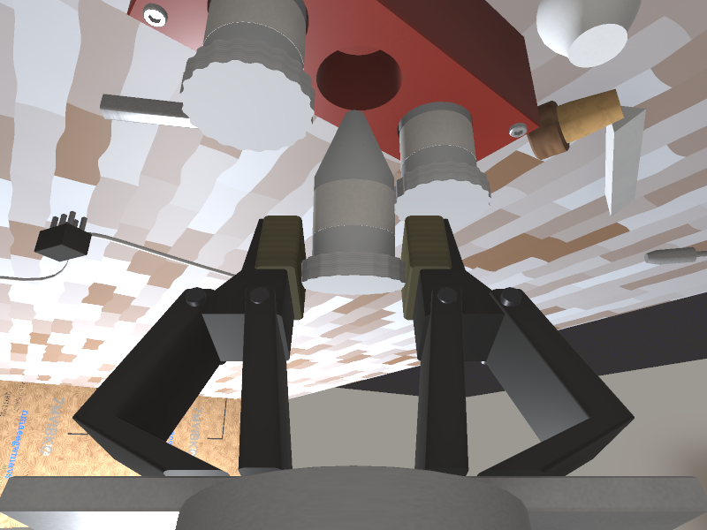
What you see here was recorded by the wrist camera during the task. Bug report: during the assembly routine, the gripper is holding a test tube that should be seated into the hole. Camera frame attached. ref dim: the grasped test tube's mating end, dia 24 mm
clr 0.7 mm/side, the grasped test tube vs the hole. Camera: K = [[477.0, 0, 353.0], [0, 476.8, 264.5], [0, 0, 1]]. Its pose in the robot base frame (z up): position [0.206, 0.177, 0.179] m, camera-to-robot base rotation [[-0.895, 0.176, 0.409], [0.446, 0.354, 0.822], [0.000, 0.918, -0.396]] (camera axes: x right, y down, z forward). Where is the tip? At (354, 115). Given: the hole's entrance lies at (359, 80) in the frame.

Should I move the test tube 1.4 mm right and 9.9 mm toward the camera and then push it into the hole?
No. Tilt the test tube's back end 10 degrees toward the camera, pivoting on its tip. Then make that move, and slide it straight in.
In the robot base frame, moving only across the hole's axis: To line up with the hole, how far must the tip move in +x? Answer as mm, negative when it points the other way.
-5.6
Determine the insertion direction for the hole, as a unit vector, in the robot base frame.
[0.00, 0.00, -1.00]
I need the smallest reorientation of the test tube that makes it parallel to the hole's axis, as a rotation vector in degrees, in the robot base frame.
[9, -5, 0]
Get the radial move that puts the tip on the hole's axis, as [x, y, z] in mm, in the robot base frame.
[-5.6, -8.3, 0.0]
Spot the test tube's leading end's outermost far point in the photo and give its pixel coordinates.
(354, 120)
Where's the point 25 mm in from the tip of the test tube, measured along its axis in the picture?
(354, 190)
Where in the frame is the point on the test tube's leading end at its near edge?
(354, 110)
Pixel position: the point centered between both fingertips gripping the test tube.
(353, 245)
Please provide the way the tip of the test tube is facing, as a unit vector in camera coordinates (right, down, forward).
[0.01, -0.97, 0.23]
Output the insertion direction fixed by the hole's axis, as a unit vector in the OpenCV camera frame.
[0.00, -0.92, 0.40]
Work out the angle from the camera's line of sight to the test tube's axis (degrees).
59
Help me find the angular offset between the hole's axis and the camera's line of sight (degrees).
46
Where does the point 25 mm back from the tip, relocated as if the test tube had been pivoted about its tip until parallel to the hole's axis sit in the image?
(354, 183)
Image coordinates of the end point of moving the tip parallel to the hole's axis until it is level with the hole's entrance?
(354, 104)
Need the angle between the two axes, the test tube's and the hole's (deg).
10
